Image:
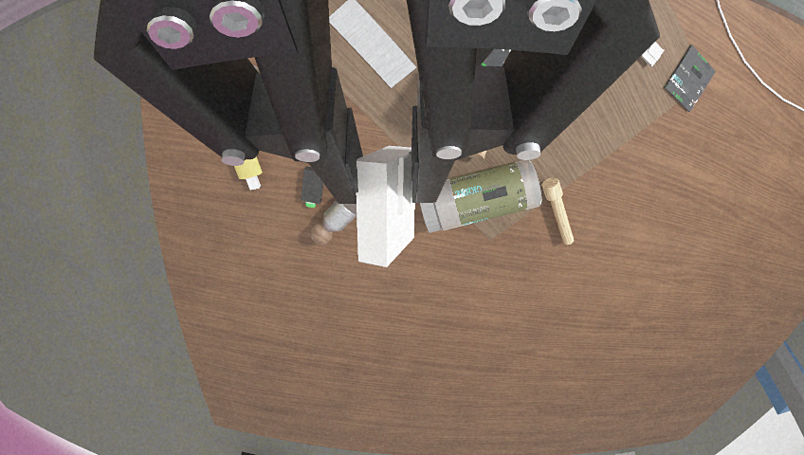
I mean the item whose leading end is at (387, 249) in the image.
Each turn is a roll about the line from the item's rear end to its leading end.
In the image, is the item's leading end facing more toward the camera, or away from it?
away
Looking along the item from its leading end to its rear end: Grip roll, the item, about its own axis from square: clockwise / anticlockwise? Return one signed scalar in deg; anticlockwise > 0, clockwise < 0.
+21
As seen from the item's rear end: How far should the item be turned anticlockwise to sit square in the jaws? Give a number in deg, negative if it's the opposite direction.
+21
